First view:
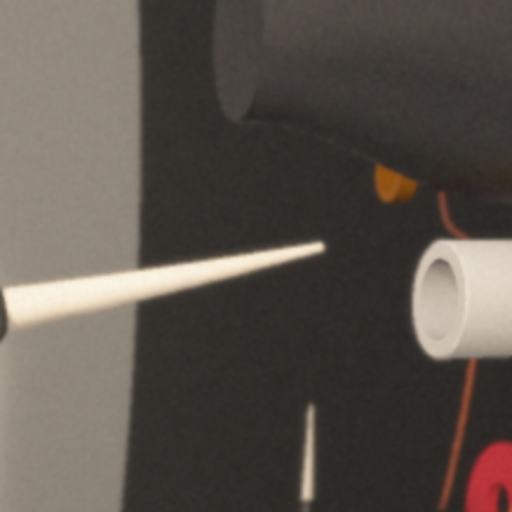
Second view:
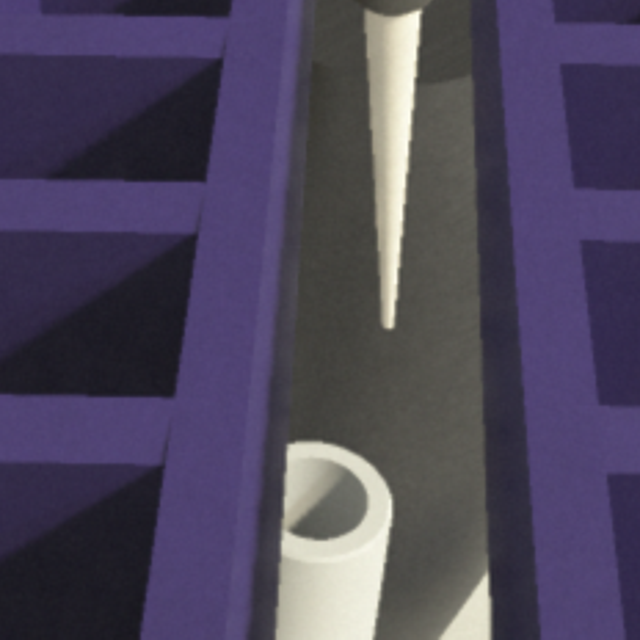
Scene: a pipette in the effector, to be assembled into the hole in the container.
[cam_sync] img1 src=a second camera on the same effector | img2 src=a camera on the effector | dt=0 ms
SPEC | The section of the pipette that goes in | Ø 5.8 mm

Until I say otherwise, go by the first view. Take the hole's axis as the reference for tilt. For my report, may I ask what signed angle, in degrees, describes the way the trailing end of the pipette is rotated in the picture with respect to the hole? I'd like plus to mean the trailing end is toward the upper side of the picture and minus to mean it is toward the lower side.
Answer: -11.9°
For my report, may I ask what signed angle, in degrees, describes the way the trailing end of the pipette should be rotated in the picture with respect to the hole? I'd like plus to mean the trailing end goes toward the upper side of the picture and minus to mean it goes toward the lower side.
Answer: +11.9°
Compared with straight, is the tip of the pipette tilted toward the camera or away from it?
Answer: The tip is tilted 6.0° away from the camera.
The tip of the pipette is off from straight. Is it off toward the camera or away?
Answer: away
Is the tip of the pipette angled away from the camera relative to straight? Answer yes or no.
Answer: yes
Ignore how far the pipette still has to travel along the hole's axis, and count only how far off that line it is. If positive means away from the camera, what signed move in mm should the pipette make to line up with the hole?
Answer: -0.6 mm
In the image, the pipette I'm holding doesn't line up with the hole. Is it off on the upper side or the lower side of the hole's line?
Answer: upper
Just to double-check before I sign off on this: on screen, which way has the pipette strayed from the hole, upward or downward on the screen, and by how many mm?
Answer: Upward, 7.6 mm
